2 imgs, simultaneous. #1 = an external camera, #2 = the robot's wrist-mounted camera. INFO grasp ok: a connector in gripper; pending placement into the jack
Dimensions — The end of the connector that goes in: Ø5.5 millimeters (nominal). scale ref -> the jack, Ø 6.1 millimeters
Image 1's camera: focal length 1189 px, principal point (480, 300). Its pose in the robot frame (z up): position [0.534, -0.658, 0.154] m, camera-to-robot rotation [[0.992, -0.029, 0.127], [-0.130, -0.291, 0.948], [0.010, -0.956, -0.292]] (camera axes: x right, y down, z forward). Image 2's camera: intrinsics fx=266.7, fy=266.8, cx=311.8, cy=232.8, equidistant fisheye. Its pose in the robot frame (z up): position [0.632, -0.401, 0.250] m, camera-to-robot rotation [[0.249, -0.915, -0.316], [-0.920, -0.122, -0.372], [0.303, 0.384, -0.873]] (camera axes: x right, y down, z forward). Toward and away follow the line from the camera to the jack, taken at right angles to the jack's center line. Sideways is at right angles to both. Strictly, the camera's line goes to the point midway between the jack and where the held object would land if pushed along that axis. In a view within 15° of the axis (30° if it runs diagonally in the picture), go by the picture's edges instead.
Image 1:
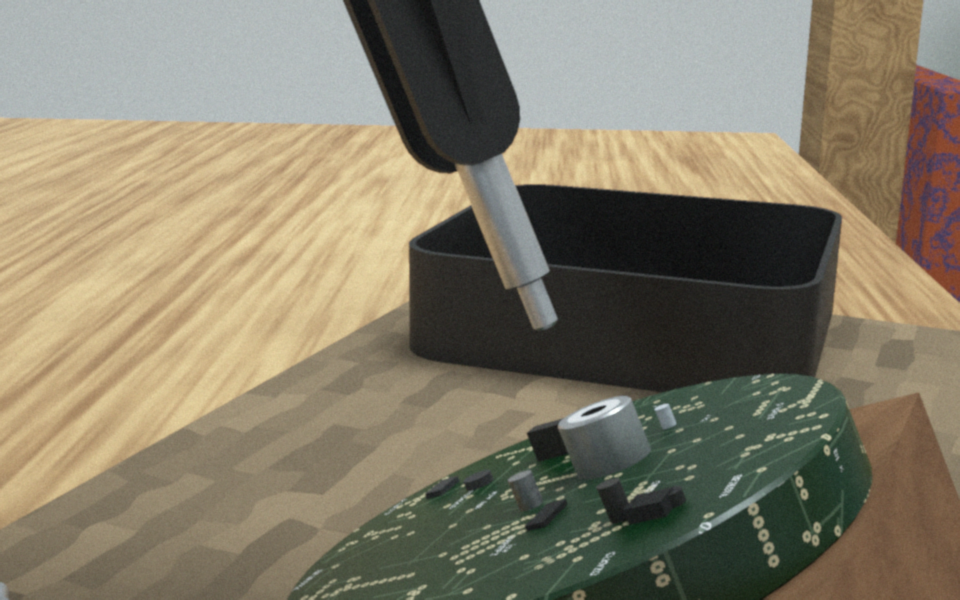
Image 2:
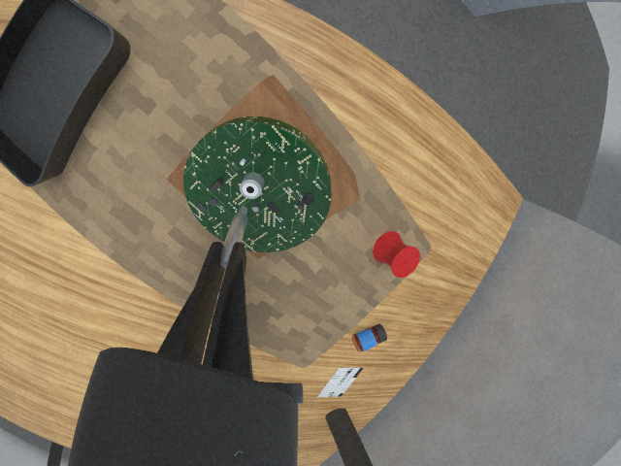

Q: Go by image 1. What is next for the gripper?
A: Swing the connector's back end 2.6° away from the camera, pivoting on its tip. Move the connector 3 mm right and 1 mm away from the camera. Then guide it straight in.
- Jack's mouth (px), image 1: (593, 411)
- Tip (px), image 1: (546, 327)
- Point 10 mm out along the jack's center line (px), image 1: (576, 368)
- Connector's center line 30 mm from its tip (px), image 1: (493, 195)
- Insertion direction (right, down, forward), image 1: [0.37, 0.92, 0.08]
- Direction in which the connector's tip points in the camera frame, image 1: [0.38, 0.92, 0.12]
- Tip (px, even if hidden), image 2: (243, 208)
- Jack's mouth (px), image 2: (250, 189)
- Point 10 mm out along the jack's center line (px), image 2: (247, 197)
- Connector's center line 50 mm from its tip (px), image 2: (226, 263)
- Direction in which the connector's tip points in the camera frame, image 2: [0.00, -0.66, 0.75]
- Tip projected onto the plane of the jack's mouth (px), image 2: (250, 193)
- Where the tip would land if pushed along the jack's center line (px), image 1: (582, 416)
